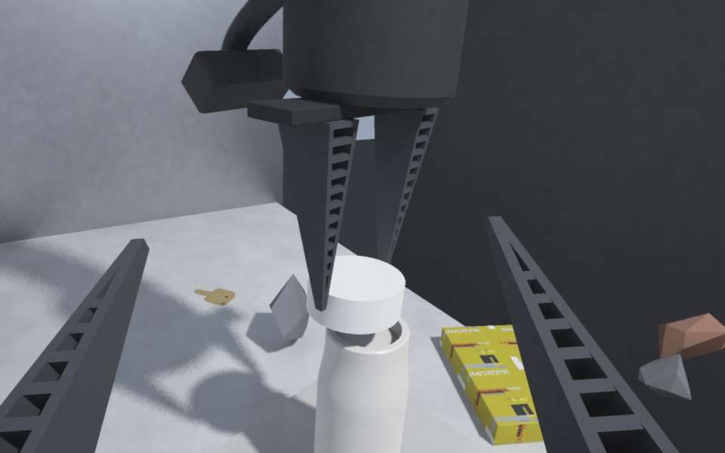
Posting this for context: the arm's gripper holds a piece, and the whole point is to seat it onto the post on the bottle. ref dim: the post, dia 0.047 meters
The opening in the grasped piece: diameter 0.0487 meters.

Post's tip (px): (367, 326)
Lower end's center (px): (353, 307)
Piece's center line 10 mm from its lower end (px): (355, 291)
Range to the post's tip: 26.8 cm
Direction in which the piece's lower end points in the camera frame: [-0.10, 0.93, 0.36]
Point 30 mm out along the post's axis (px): (372, 279)
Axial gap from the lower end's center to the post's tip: 12 mm
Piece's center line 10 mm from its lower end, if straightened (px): (354, 291)
